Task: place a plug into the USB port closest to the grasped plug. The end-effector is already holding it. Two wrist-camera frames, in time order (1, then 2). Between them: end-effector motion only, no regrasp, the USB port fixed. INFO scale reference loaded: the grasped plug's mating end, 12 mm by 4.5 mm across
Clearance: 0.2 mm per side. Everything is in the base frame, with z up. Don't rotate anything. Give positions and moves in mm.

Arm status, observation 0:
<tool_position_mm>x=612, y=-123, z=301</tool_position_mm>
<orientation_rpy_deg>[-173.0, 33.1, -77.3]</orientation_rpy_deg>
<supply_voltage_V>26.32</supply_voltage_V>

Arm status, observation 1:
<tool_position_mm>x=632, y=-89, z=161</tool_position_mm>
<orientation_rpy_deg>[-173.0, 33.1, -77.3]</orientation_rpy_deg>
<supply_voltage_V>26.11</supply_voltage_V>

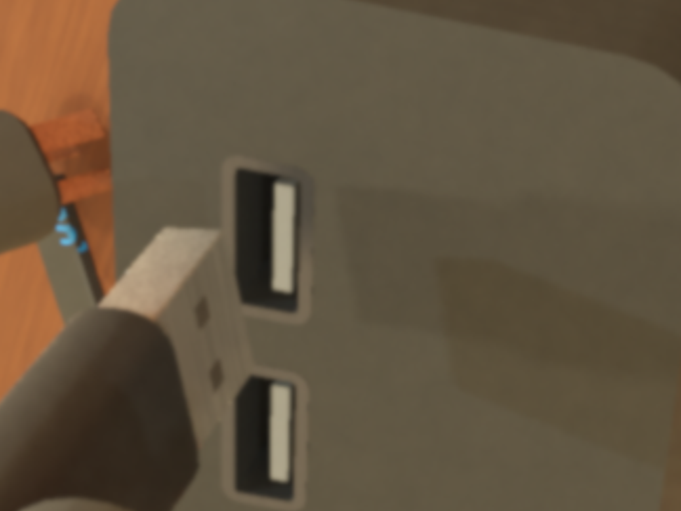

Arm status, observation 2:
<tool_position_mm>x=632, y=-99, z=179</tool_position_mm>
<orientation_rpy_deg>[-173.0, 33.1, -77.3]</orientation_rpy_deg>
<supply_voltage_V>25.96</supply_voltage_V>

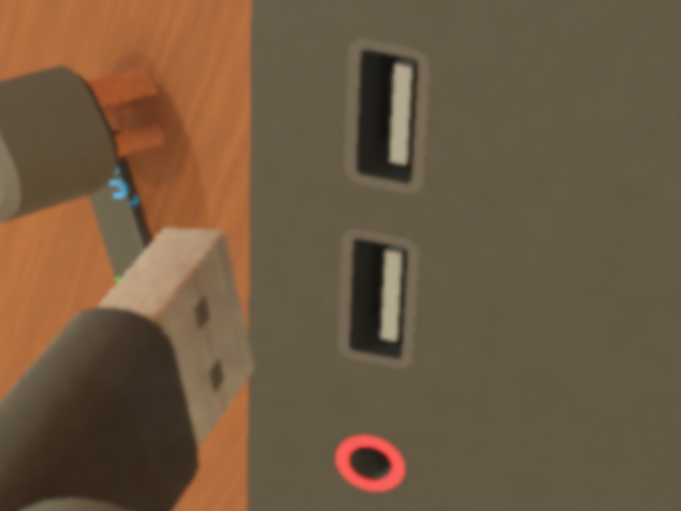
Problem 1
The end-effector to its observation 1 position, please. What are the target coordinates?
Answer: x=632, y=-89, z=161
